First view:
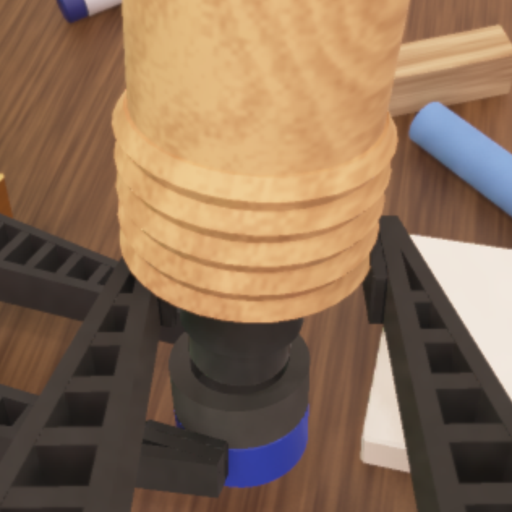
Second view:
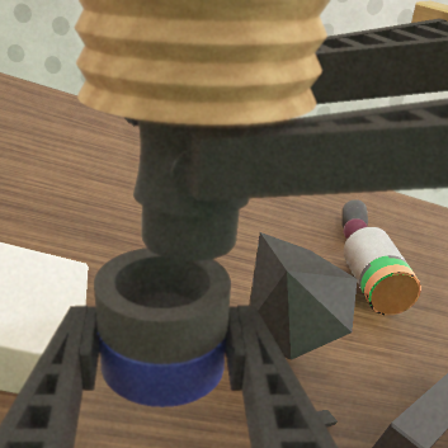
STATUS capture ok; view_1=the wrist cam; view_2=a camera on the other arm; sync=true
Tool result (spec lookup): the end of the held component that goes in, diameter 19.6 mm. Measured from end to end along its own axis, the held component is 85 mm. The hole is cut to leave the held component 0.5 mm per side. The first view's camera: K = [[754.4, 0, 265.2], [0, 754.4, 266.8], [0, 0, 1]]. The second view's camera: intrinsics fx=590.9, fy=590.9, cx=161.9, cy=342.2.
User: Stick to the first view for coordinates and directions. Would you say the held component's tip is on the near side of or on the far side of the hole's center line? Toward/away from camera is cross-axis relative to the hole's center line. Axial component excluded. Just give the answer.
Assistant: Near side
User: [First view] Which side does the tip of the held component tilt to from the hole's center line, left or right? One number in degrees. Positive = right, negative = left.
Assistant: -5
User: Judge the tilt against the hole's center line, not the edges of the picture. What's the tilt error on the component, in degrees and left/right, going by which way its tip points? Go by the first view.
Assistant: 5° left
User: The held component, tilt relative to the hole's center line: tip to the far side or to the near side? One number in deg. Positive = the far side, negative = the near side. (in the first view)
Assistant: 3
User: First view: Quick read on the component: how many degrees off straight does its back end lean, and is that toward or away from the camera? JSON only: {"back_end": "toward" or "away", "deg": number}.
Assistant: {"back_end": "toward", "deg": 3}
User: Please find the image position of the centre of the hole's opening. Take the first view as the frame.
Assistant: (239, 358)
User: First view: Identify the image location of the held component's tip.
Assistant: (239, 349)
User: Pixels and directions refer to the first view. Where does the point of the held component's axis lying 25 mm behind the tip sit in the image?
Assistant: (246, 249)
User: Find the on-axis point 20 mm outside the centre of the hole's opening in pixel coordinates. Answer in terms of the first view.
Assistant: (235, 282)
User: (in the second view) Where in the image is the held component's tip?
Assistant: (188, 241)
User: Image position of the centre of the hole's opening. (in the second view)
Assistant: (162, 280)
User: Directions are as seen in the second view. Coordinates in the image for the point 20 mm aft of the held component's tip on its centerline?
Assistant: (193, 143)
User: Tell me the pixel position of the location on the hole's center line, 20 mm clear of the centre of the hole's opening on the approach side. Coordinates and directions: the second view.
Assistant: (162, 193)
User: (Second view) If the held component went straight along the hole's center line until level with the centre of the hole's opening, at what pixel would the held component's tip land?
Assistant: (187, 275)
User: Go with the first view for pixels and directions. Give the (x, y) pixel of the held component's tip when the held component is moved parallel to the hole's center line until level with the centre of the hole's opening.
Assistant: (240, 378)
